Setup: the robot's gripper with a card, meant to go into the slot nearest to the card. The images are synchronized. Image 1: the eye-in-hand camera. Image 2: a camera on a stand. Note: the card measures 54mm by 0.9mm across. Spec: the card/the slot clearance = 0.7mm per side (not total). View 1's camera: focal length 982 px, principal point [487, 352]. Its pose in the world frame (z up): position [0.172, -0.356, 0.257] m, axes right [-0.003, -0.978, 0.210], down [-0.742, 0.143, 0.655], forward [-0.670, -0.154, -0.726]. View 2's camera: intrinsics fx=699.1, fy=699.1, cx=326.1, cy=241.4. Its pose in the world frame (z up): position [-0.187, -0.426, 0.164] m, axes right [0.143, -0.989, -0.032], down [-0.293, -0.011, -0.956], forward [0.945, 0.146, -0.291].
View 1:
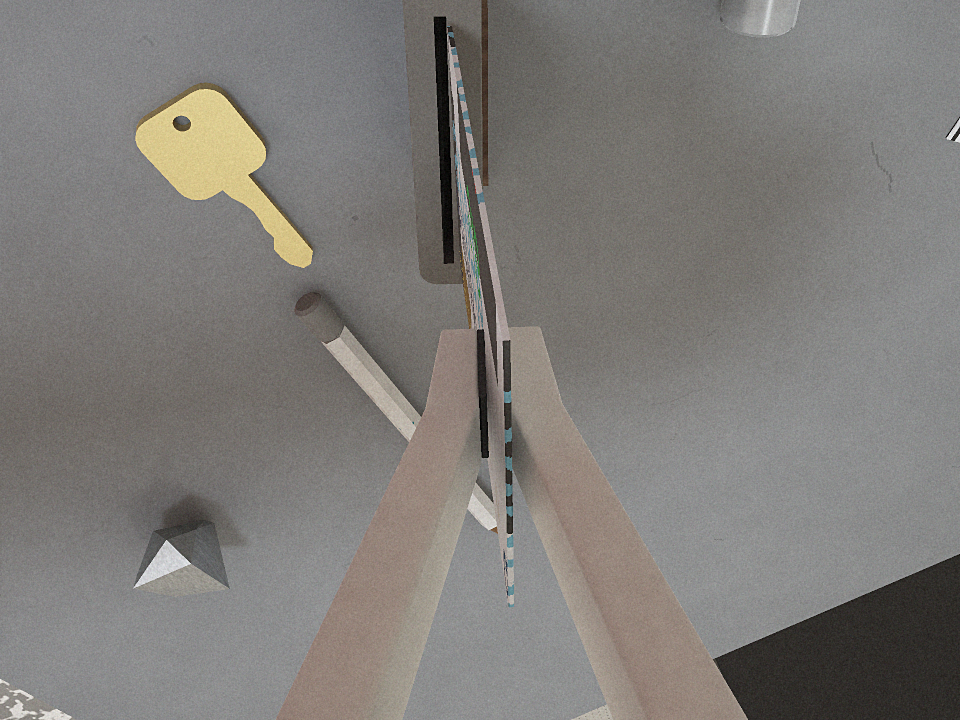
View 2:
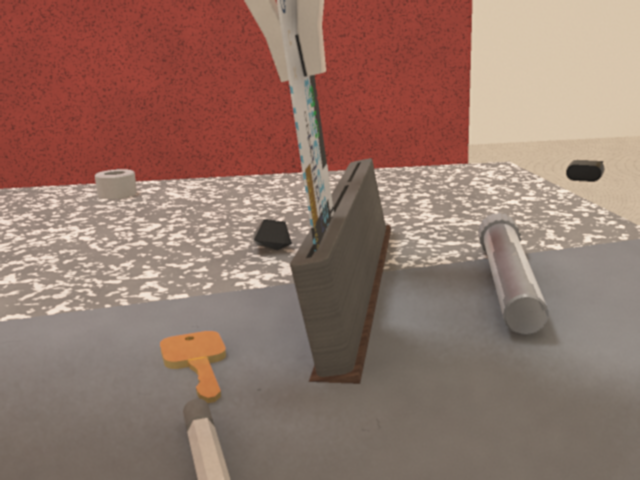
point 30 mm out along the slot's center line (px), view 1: [443, 240]
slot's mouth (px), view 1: [444, 151]
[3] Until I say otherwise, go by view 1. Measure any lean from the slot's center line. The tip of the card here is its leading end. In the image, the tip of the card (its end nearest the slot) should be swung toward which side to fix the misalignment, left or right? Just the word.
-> right
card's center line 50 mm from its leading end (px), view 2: [306, 100]
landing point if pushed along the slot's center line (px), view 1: [456, 152]
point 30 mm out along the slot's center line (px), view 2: [303, 160]
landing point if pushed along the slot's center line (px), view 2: [326, 234]
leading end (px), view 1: [456, 157]
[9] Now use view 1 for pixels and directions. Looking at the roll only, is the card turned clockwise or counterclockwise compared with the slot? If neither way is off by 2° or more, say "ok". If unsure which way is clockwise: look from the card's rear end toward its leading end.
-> ok
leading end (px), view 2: [325, 230]
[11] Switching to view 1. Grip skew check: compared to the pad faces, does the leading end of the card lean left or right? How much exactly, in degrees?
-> left, 5°
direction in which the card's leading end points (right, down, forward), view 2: [0.14, 0.95, 0.27]
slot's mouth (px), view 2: [320, 235]
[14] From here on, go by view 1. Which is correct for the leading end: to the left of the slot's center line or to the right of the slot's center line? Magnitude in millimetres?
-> right, 2.3 mm
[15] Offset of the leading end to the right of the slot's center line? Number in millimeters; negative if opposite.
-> 2.3
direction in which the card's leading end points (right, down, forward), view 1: [-0.11, -0.67, 0.74]
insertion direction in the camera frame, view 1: [-0.02, -0.67, 0.74]
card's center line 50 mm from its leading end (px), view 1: [482, 319]
